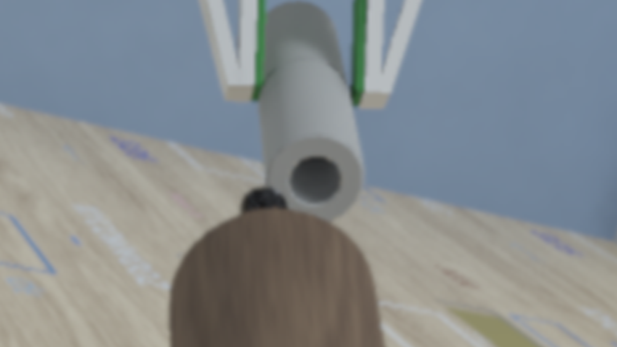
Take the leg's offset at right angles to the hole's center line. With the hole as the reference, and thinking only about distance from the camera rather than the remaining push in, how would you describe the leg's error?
Closer to the camera than the target
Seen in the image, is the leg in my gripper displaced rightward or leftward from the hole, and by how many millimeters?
Leftward, 6.8 mm
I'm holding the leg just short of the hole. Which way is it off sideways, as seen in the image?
Left.
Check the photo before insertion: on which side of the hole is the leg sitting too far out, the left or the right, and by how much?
The left, 6.8 mm
